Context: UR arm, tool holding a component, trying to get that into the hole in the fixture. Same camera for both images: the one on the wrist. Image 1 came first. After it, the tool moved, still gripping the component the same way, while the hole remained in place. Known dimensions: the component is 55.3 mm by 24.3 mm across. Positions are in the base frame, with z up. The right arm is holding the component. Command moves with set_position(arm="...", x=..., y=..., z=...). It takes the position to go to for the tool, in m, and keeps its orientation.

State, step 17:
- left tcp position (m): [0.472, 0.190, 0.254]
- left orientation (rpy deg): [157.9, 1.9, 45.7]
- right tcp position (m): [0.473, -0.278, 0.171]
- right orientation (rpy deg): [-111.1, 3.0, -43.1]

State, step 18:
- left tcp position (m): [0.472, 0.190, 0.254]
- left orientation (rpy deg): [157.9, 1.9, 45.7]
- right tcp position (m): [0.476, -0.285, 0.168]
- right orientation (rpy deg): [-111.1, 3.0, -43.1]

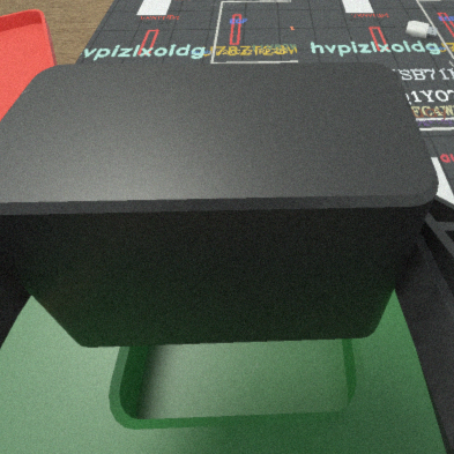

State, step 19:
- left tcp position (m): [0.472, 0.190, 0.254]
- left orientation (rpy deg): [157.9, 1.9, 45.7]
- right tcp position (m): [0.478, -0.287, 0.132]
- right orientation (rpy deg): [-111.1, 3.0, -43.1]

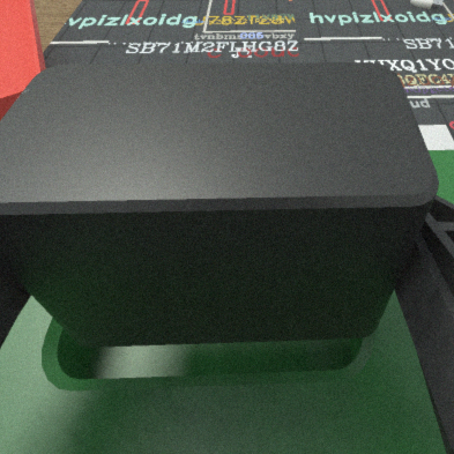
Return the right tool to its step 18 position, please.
set_position(arm="right", x=0.476, y=-0.285, z=0.168)
